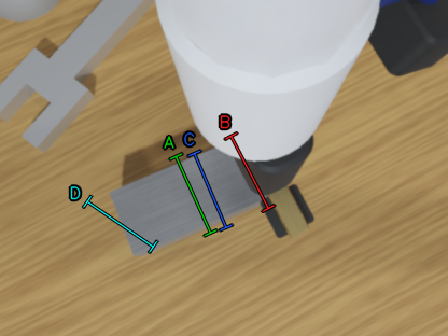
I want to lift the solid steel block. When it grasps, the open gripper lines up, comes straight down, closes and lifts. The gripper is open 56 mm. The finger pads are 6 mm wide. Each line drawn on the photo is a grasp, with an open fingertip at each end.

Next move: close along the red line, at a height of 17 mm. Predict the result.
It swings in the fingers, since they grip too far from its center of mass.
